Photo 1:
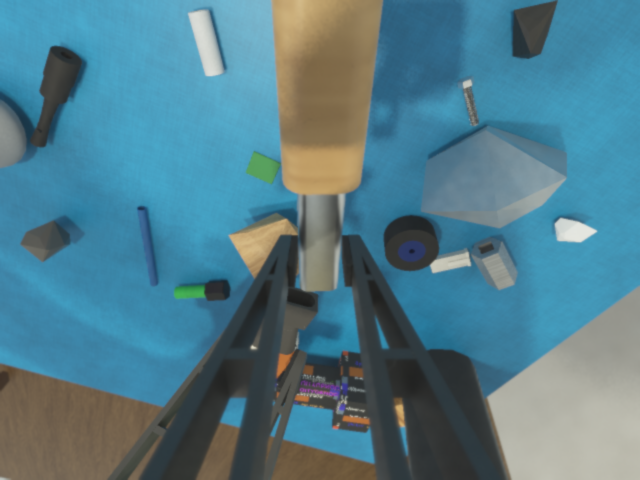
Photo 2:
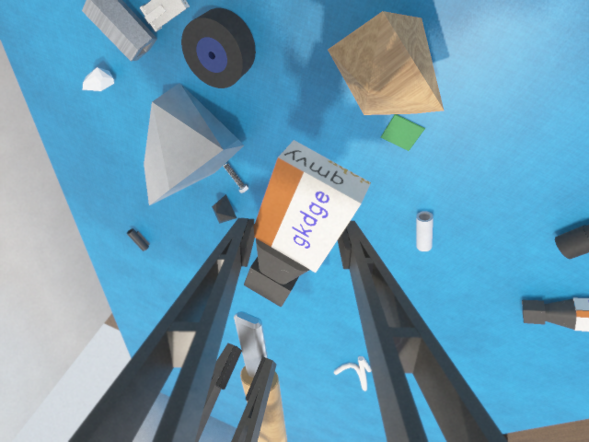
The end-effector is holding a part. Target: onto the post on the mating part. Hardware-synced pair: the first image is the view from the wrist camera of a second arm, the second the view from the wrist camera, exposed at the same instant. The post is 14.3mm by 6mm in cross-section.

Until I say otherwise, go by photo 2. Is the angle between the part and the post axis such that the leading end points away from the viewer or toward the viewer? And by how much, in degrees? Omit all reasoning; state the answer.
away, 16°
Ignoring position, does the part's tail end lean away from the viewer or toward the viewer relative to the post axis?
toward
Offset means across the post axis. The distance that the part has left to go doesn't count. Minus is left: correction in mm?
-10.8 mm
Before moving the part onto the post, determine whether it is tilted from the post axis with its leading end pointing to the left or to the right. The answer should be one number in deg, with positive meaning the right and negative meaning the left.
-17
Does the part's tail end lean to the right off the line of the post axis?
yes
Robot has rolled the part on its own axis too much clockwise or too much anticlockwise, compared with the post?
anticlockwise
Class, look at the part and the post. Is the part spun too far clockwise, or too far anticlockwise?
anticlockwise
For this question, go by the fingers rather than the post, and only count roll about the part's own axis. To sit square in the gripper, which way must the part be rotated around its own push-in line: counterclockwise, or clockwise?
It must be rotated counterclockwise, by 23 degrees.
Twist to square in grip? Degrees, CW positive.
-23°
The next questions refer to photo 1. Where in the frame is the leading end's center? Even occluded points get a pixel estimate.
[298, 297]
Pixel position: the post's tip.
[318, 286]
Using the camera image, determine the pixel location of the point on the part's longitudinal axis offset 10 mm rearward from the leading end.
[289, 310]
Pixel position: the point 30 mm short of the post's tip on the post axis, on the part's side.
[317, 328]
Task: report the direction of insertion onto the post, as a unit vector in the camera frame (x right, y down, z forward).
[0.02, -0.69, -0.72]
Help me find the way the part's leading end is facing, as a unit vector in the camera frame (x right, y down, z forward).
[0.41, -0.66, -0.63]
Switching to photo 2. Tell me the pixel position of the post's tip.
[247, 317]
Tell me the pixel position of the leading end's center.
[267, 287]
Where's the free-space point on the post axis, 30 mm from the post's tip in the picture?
[238, 270]
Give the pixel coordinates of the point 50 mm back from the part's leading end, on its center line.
[305, 212]
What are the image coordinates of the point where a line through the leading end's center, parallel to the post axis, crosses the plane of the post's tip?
[270, 312]
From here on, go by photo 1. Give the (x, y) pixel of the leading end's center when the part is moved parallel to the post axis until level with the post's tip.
[297, 272]
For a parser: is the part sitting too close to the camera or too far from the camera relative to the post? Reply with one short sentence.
It is too far from the camera.
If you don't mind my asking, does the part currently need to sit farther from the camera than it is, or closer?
closer
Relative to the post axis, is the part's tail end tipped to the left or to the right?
left
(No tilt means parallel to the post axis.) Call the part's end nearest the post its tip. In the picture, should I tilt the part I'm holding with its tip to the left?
Yes
